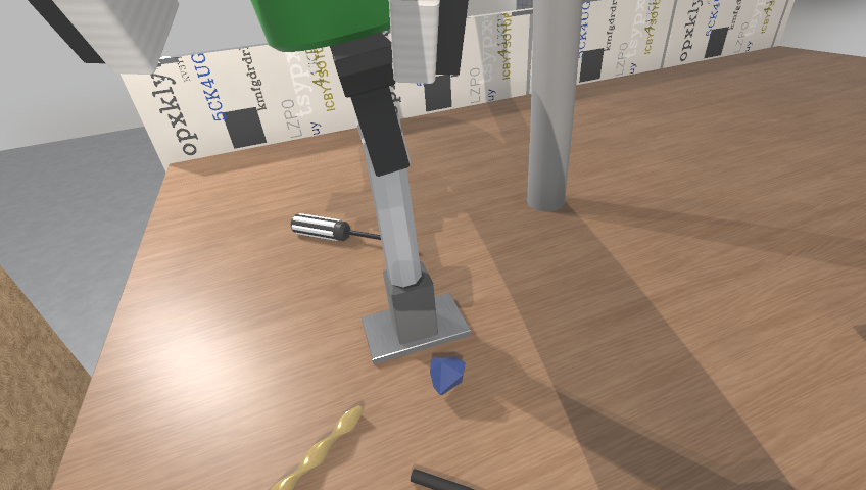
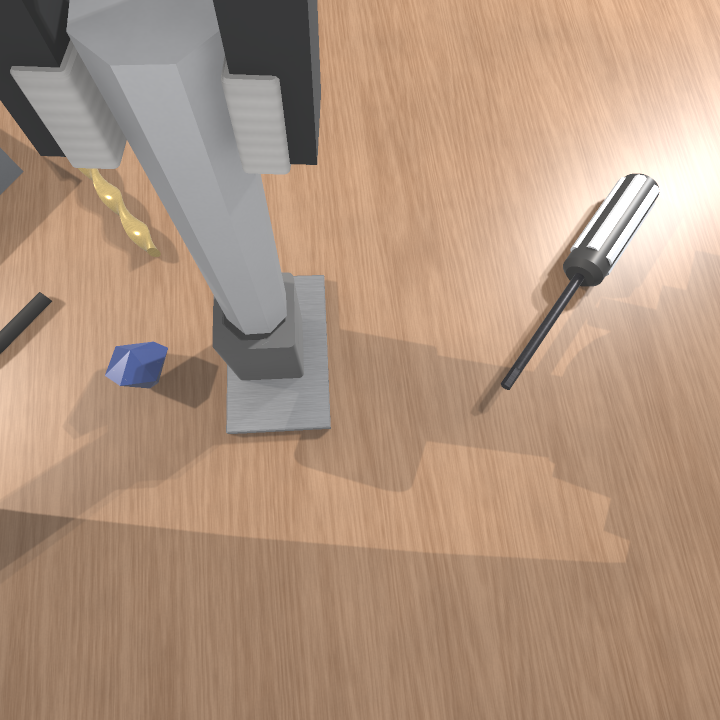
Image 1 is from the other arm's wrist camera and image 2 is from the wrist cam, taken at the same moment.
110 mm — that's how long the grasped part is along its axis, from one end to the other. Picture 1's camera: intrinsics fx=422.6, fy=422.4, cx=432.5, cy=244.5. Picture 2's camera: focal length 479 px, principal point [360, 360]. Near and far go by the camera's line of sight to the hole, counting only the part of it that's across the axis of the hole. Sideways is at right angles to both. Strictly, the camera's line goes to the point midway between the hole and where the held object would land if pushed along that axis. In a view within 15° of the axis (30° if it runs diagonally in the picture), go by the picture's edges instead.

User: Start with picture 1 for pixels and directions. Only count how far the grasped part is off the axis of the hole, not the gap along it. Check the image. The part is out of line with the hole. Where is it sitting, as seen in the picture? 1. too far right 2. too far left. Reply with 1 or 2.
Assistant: 2

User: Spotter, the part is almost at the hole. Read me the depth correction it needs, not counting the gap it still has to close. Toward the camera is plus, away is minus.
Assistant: +1 mm
